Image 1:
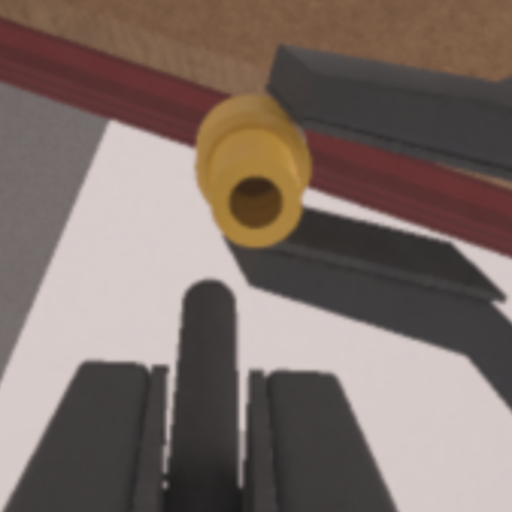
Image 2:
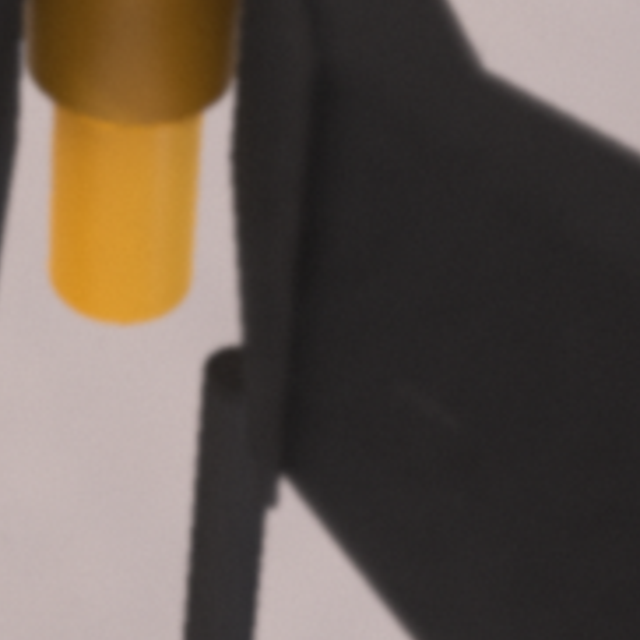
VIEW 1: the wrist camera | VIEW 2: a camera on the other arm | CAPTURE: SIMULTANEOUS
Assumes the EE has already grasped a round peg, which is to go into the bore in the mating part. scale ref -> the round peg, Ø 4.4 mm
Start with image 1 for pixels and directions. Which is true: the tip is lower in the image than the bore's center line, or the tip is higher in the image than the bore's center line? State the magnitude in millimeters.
lower, 6.3 mm
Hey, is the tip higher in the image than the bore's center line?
no
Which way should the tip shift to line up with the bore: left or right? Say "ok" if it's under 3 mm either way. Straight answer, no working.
right
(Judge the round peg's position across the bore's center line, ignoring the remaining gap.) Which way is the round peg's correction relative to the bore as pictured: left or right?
Right
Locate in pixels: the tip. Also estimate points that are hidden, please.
(209, 303)
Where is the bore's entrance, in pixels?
(255, 202)
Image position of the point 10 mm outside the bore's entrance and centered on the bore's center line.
(258, 232)
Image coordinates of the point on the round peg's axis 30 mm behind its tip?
(204, 451)
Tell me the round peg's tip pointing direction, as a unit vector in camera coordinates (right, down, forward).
[0.04, -0.23, 0.97]
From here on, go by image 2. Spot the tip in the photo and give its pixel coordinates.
(241, 368)
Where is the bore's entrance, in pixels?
(120, 270)
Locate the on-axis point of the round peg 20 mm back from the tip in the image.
(220, 618)
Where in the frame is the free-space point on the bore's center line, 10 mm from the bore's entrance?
(113, 410)
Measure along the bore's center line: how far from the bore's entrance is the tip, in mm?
8.3 mm
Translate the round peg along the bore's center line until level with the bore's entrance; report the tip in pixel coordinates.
(251, 253)
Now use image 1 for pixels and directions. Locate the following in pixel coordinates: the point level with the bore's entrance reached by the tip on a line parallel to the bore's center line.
(210, 274)
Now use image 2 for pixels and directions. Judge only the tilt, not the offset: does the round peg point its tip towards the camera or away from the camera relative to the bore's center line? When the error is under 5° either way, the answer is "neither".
neither
